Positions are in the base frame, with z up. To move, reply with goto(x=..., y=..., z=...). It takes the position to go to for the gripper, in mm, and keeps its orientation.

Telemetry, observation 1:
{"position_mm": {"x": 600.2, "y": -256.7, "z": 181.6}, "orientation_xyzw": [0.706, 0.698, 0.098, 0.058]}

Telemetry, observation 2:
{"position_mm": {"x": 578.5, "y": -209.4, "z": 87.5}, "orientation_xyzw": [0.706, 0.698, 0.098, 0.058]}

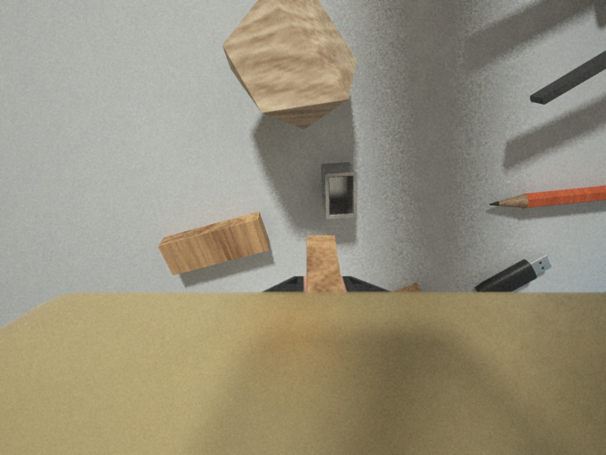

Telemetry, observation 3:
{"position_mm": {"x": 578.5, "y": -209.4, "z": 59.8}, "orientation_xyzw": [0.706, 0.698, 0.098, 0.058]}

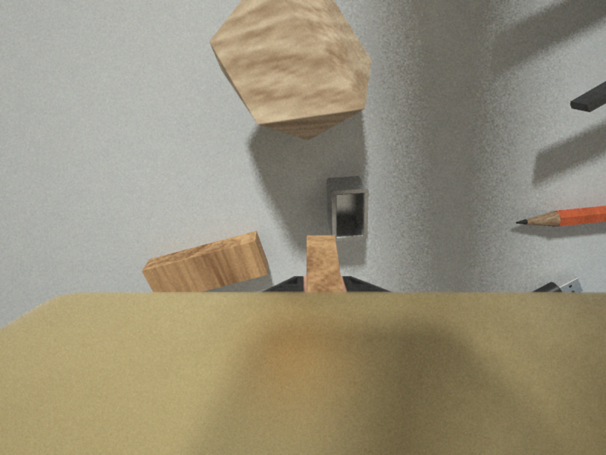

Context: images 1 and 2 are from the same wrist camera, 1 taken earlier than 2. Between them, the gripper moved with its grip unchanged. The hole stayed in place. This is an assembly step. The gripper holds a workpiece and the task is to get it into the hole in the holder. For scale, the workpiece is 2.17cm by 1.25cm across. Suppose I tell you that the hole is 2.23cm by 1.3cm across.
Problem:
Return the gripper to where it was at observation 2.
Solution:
goto(x=578.5, y=-209.4, z=87.5)
